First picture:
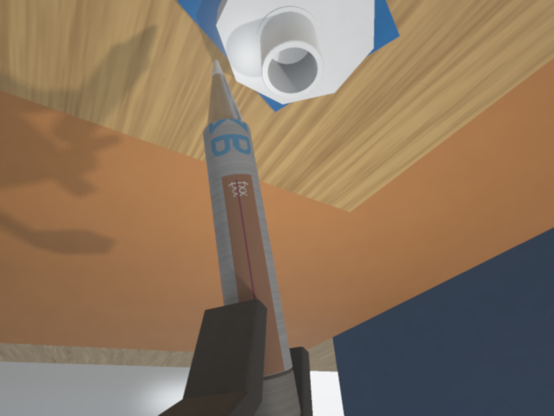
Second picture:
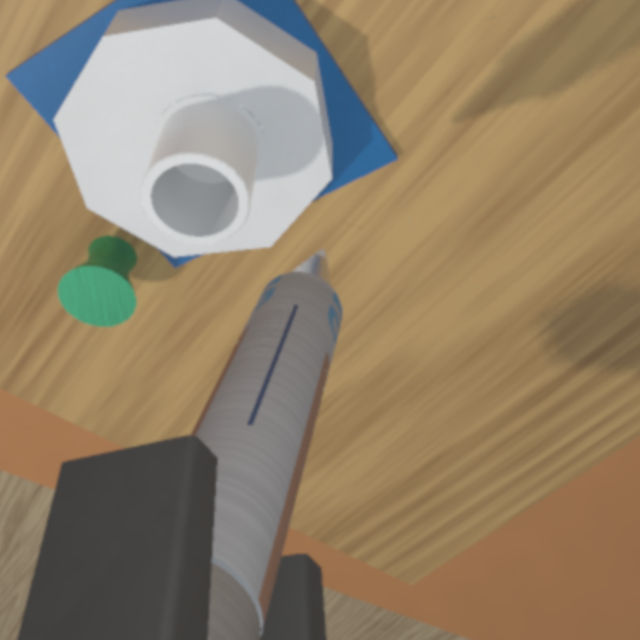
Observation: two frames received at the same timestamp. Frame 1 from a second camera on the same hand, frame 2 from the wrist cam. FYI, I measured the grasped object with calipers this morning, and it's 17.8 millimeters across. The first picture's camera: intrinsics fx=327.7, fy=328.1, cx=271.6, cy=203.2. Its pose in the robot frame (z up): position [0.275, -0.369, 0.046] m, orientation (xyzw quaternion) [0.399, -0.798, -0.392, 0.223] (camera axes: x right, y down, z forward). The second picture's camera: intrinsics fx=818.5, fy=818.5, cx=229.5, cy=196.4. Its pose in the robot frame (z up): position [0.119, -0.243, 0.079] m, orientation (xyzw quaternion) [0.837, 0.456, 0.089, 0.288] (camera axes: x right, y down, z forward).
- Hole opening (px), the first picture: (292, 71)
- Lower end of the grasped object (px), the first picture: (215, 61)
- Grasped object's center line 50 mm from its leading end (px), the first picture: (232, 169)
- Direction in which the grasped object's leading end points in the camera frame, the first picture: [-0.18, -0.93, 0.33]
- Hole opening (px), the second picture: (194, 201)
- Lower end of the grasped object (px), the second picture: (322, 252)
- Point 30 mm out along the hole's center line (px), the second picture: (174, 278)
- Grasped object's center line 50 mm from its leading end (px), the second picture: (287, 345)
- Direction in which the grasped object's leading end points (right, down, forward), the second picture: [0.24, -0.29, 0.93]
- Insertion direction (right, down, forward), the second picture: [0.11, -0.56, 0.82]
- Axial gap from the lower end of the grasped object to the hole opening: 5.4 mm
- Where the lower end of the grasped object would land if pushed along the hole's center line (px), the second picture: (322, 239)
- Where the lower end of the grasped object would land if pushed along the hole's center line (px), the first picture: (216, 54)
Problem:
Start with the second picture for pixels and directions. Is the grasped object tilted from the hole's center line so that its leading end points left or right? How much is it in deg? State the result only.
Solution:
Right, 9.0 degrees
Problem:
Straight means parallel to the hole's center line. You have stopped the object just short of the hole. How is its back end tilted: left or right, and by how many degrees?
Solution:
Left, 9.0°
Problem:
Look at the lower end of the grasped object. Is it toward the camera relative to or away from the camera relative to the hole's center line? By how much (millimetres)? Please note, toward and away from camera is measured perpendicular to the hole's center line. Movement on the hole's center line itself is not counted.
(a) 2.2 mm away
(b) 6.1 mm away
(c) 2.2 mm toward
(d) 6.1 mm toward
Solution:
b
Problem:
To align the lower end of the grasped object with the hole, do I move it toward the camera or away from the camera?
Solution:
Toward
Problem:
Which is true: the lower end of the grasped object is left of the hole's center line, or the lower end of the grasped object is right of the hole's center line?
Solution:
Right
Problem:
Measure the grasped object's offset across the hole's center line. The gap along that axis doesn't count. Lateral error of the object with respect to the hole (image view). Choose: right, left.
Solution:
Right
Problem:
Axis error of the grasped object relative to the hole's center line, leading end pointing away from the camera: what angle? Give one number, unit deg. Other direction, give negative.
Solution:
15.9
